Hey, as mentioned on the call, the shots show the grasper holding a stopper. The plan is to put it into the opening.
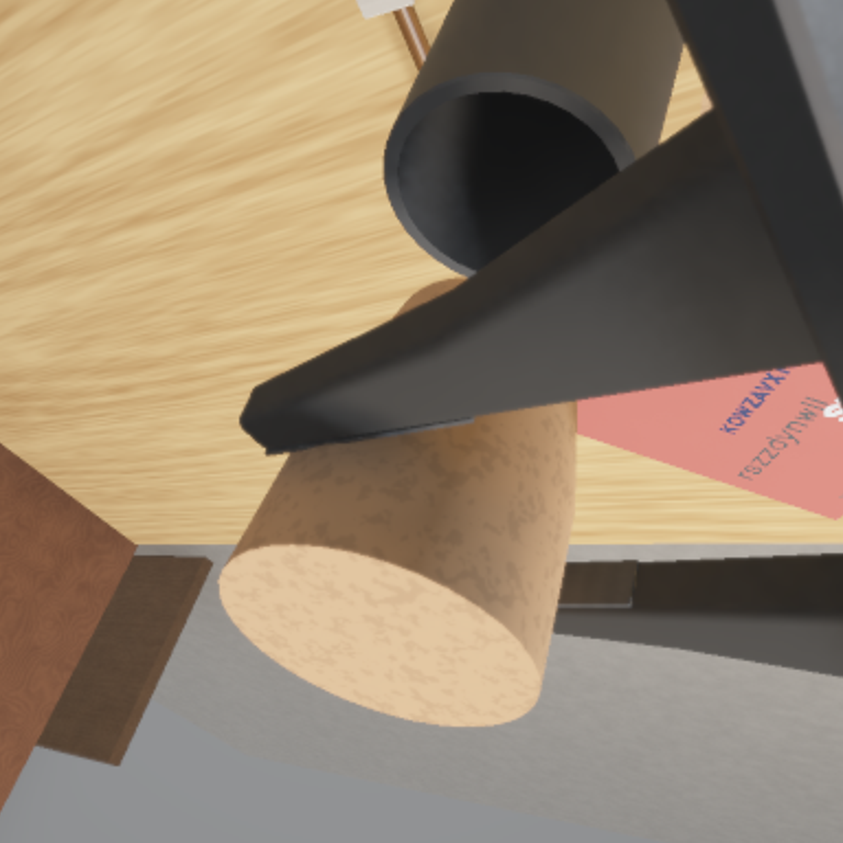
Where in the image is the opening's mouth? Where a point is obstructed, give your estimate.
(506, 196)
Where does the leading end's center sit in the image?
(483, 353)
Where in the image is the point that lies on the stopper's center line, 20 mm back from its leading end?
(440, 466)
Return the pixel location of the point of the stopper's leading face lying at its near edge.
(509, 285)
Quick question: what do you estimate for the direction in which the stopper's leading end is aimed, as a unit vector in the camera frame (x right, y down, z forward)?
[0.33, -0.77, 0.55]
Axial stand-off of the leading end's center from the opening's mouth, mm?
28.7 mm
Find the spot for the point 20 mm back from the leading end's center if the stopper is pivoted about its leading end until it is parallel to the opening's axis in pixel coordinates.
(441, 476)
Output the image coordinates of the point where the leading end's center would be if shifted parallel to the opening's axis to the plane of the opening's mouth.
(532, 208)
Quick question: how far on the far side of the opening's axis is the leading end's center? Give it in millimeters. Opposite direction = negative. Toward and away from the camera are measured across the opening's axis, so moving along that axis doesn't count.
0.7
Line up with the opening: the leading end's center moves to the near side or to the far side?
near side
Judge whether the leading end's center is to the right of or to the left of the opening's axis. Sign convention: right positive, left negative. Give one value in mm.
4.2
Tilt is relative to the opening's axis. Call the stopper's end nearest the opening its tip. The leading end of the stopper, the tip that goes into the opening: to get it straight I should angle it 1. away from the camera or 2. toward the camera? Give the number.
2
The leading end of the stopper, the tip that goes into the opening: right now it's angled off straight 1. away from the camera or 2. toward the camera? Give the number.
1
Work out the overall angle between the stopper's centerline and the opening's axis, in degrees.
6°
